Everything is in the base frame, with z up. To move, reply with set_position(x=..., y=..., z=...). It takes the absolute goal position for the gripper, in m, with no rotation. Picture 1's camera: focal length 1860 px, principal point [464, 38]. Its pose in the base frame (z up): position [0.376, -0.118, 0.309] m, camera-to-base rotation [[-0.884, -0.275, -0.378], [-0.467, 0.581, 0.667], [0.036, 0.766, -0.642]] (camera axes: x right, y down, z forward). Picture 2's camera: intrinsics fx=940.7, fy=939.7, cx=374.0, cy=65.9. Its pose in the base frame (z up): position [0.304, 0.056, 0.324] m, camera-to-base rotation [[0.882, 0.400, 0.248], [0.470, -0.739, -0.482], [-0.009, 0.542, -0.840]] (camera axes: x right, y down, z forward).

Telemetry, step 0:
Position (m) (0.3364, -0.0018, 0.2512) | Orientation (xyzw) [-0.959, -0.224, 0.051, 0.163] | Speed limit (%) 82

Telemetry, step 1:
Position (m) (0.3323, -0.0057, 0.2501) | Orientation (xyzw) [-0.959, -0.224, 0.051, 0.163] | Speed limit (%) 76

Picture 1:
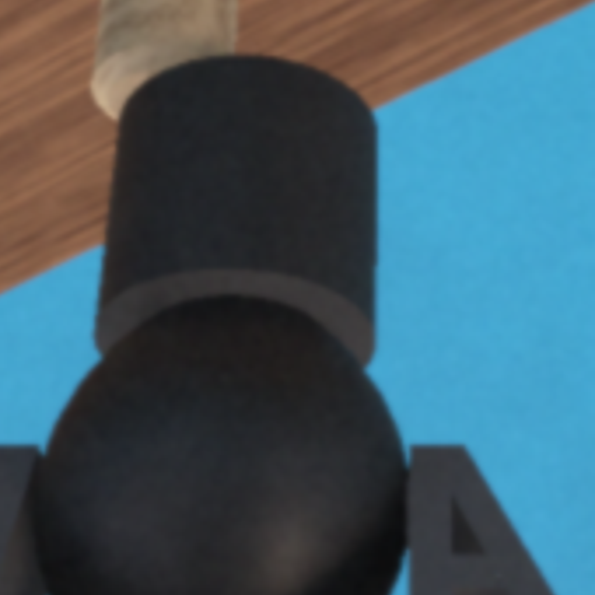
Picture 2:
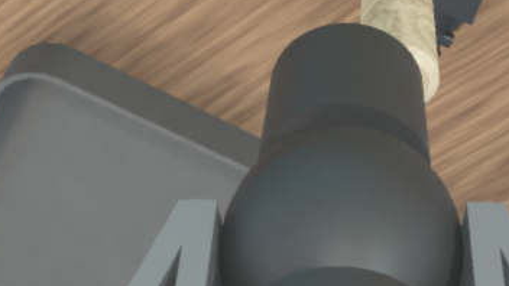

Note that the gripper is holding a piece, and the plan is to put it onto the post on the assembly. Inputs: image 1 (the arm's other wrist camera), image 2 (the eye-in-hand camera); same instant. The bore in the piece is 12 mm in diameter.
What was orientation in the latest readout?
[-0.959, -0.224, 0.051, 0.163]

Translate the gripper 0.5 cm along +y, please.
set_position(x=0.3323, y=-0.0007, z=0.2501)
